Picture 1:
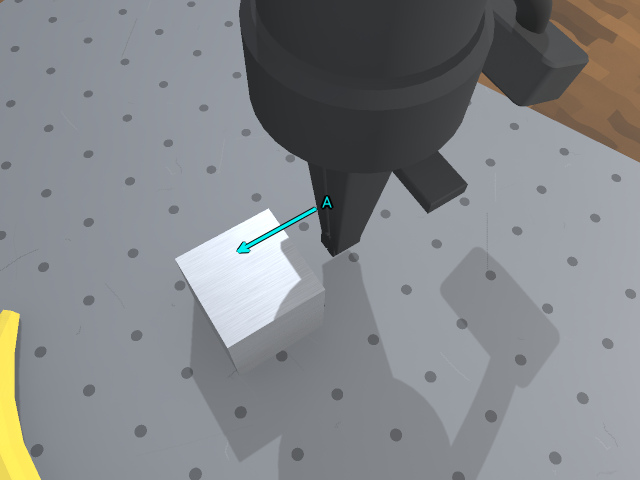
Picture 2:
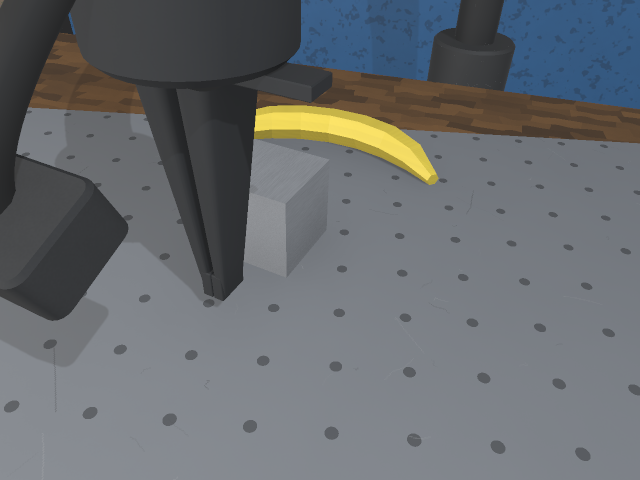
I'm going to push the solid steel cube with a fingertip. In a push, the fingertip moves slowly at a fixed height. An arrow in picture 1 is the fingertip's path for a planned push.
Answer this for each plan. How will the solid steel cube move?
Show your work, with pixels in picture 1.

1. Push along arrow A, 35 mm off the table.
Center of mass: (253, 294)
Path: (315, 209) to (239, 250)
Looking along the push, its line passes 21 mm right of the center of mass.
Pushing on the right turns it counterclockwise.
Answer: It slides, and turns counterclockwise by about 30° (seen from above).
